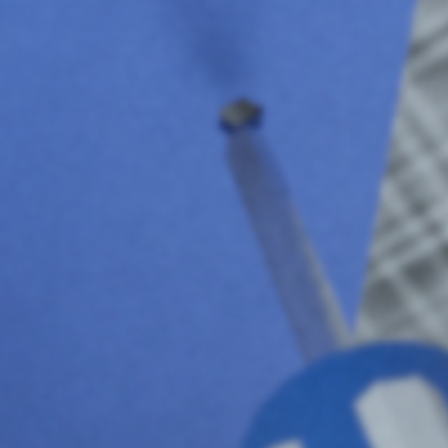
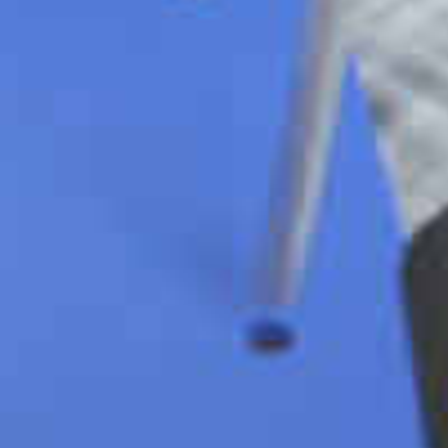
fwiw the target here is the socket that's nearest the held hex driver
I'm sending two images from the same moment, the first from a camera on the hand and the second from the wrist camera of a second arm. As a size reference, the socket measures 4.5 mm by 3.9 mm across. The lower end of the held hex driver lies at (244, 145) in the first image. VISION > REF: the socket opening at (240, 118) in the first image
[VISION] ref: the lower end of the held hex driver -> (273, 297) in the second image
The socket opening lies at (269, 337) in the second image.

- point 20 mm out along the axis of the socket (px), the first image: (257, 246)
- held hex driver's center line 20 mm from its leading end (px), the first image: (285, 246)
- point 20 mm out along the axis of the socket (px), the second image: (292, 168)
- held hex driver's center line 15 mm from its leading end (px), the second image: (301, 151)
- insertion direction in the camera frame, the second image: [-0.02, 0.75, 0.66]
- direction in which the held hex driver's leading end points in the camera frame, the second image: [-0.09, 0.84, 0.54]
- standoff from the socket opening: 5 mm
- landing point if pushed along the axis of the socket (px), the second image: (268, 335)
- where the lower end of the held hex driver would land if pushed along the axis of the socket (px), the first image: (240, 116)
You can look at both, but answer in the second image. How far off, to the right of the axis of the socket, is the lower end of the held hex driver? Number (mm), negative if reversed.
0
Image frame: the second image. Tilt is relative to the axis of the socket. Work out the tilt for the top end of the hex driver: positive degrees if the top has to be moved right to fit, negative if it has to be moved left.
-2.4°
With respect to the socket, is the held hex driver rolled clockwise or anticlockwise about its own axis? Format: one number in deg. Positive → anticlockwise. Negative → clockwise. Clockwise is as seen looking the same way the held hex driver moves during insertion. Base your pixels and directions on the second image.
-0.8
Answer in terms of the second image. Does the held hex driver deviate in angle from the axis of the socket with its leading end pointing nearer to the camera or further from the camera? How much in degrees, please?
nearer, 9.3°
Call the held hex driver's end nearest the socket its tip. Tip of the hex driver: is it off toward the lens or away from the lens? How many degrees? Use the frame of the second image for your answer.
Toward the lens, 9.3°
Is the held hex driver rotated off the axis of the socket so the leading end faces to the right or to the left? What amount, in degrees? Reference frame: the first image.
left, 6.5°
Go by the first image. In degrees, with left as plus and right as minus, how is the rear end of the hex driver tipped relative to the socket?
-6.5°
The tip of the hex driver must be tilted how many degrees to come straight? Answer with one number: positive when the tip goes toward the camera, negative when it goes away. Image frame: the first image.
+7.1°
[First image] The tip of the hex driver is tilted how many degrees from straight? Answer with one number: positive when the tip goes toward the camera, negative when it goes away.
-7.1°
